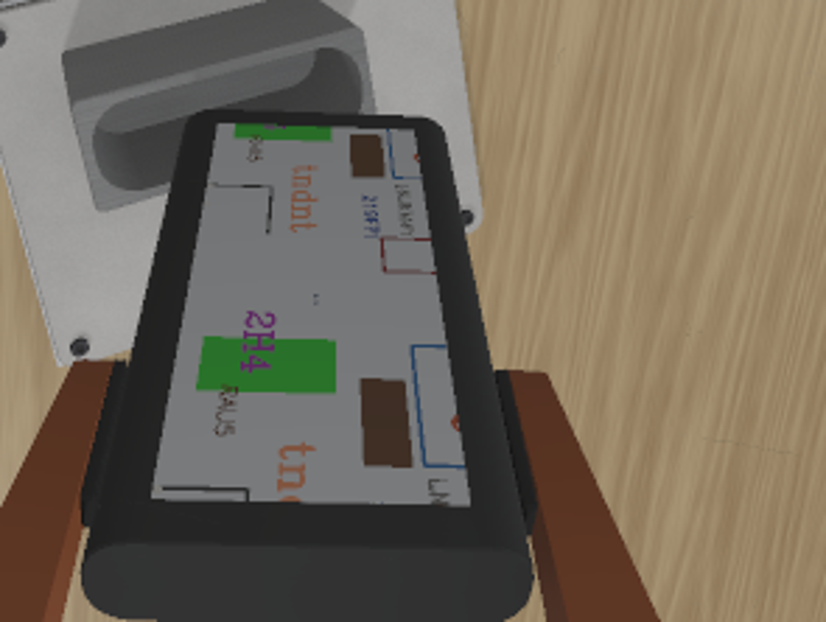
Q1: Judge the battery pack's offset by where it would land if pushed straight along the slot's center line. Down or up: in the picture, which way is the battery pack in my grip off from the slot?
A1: down
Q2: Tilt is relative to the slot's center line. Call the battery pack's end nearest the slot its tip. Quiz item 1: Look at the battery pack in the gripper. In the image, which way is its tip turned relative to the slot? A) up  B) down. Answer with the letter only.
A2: A
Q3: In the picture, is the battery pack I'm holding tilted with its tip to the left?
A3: No
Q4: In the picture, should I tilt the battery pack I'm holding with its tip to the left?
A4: Yes
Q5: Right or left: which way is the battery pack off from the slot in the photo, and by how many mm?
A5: Right, 13.0 mm
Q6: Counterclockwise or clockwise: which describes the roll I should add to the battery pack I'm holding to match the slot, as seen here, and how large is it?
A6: Counterclockwise, 10.3°.
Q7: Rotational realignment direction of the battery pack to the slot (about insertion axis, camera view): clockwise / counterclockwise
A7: counterclockwise
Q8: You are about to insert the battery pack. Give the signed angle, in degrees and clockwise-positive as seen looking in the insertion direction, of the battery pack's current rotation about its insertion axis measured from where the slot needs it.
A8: +10.3°
